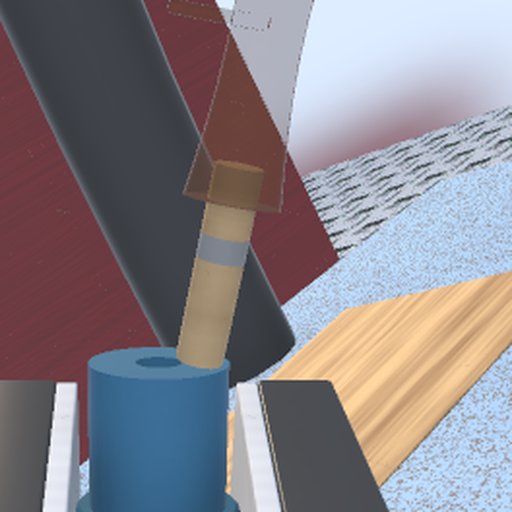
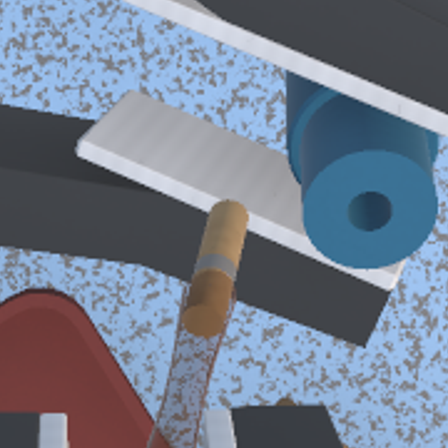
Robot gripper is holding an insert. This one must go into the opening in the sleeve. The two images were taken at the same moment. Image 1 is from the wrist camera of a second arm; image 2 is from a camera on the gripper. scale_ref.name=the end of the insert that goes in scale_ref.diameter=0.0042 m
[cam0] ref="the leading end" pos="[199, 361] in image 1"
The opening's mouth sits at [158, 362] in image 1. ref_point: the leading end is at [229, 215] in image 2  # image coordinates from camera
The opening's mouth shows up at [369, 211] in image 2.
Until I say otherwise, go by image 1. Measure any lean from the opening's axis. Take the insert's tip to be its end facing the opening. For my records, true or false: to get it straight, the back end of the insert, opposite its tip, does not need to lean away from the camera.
False

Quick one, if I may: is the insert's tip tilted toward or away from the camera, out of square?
Away

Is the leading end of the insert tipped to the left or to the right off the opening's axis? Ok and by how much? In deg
10° left

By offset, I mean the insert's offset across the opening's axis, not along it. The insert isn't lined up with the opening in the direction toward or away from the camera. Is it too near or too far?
Too near
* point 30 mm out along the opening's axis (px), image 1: [161, 46]
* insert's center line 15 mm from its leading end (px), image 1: [234, 189]
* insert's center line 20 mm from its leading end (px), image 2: [197, 342]
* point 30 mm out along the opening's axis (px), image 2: [387, 374]
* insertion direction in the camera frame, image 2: [0.09, -0.63, 0.77]
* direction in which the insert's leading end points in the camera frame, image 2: [0.21, -0.72, 0.66]
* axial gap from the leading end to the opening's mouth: 3 mm
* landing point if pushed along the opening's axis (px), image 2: [230, 199]
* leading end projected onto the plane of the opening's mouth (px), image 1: [198, 399]

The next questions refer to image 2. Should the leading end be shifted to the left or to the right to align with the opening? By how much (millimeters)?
15 mm right

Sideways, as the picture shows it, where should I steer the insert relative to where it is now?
Further right
